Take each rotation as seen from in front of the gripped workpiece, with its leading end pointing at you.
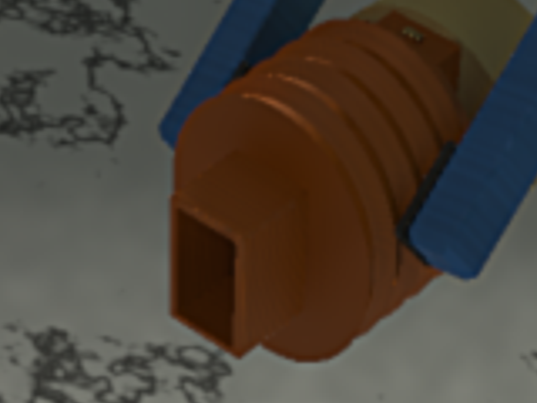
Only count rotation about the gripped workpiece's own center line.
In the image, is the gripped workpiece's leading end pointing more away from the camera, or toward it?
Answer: toward
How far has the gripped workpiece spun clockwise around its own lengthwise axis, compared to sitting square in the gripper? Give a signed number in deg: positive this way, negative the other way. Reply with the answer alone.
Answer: 9.3
